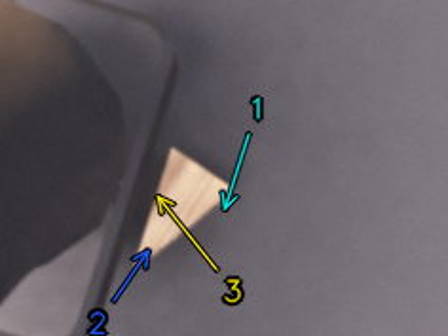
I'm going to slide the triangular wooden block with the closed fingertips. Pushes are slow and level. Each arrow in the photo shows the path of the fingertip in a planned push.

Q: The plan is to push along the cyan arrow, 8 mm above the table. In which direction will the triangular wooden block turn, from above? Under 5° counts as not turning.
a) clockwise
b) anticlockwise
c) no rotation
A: a
